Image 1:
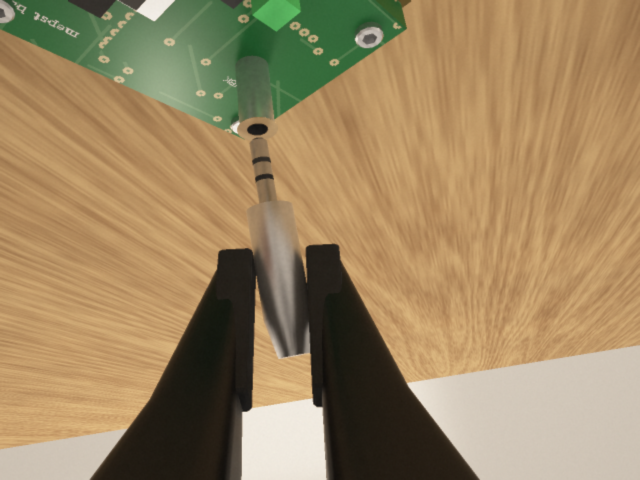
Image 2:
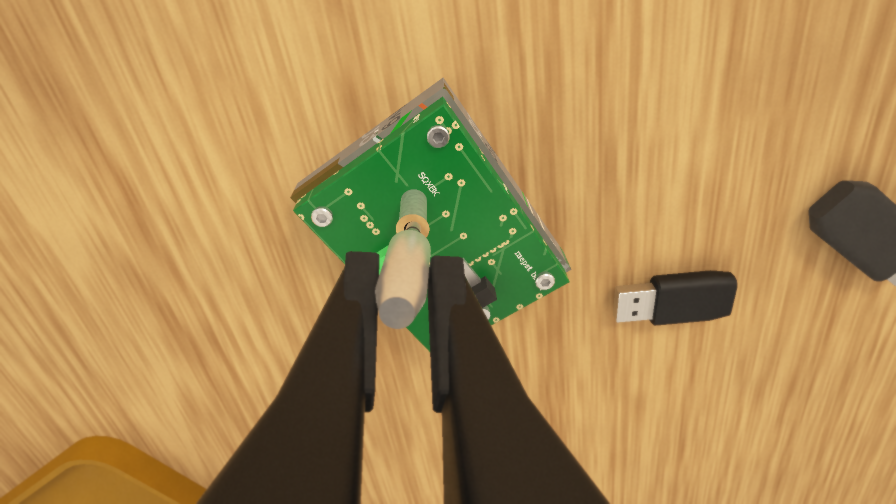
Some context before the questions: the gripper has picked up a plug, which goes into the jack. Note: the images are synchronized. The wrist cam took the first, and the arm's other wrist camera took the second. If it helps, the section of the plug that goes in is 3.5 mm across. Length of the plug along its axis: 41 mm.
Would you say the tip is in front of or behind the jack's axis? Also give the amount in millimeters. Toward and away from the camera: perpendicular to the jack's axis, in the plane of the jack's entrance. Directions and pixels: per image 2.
1.2 mm in front
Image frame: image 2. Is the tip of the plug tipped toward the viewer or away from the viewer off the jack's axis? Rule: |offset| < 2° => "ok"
away
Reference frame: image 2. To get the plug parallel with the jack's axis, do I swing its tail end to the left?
no
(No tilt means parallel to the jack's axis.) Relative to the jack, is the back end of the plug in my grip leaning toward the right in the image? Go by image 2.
No
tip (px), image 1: x=257, y=140
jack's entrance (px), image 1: x=257, y=129
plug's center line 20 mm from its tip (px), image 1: x=274, y=239
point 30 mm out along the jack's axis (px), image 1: x=271, y=276
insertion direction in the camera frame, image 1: [-0.13, -0.91, 0.39]
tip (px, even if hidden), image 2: x=413, y=227
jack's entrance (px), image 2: x=412, y=229
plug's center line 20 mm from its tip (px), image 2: x=407, y=261
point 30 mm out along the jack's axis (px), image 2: x=409, y=307
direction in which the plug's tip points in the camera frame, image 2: [0.01, -0.36, 0.93]
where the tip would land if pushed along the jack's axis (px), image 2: x=414, y=224
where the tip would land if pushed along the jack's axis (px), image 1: x=257, y=133
